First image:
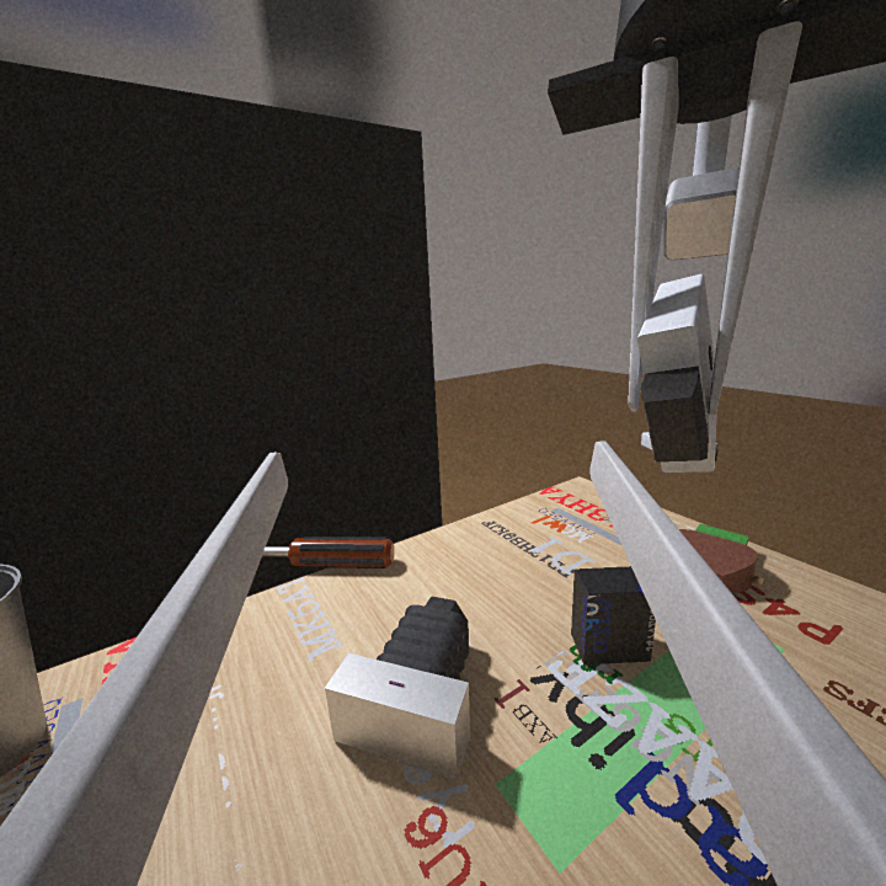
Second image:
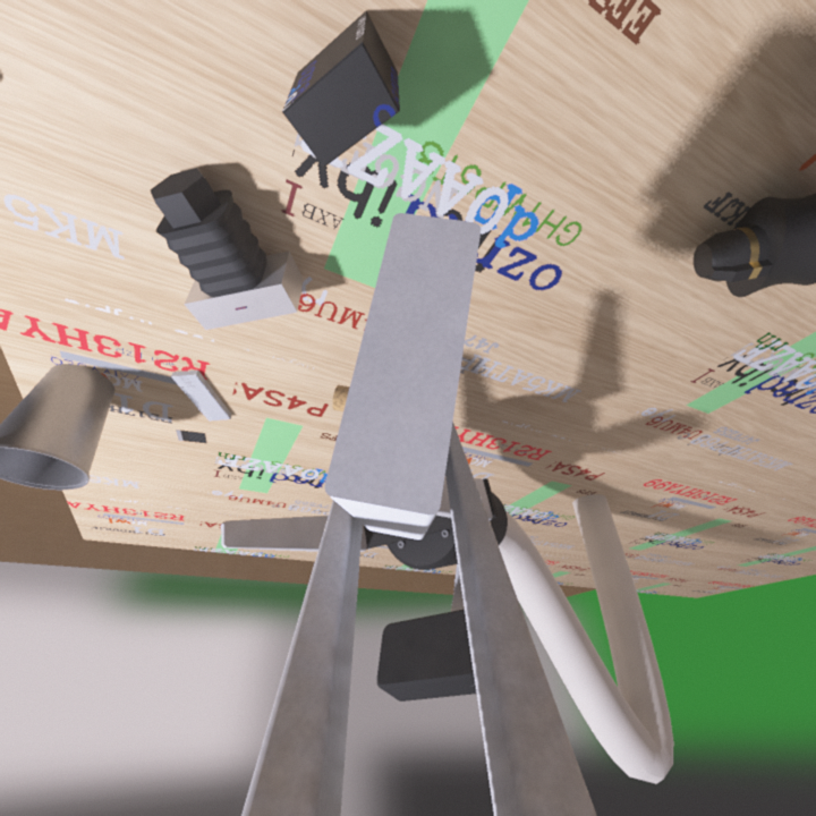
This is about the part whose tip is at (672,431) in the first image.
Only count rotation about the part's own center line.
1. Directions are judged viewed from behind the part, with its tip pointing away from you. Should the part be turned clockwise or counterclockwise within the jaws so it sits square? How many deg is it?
12.3° counterclockwise
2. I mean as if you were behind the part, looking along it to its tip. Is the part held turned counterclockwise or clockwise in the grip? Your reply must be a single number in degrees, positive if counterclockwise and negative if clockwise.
-12.3
